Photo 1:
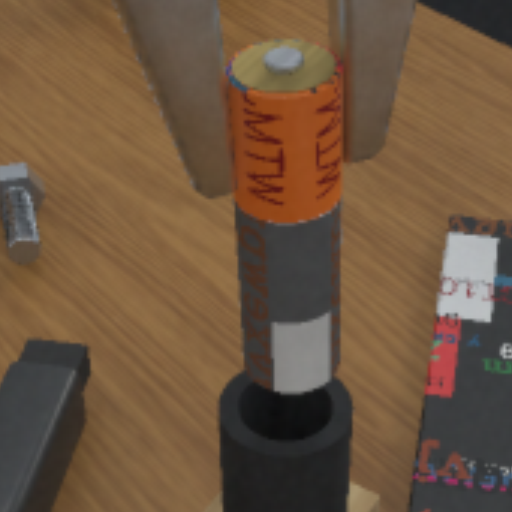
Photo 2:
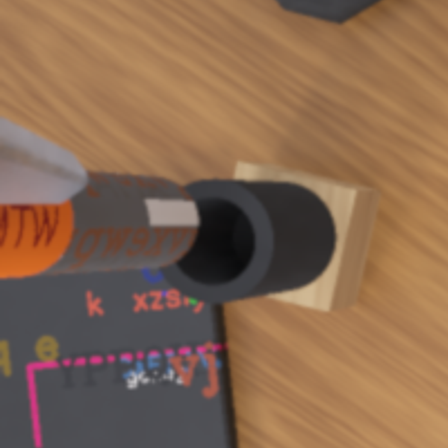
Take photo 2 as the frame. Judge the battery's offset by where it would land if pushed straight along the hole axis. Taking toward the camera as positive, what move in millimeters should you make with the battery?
1.8 mm
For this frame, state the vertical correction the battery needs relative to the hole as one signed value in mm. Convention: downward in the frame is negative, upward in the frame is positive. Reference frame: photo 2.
-3.6 mm
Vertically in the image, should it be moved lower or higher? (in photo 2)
Lower
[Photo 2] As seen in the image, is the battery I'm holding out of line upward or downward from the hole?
upward
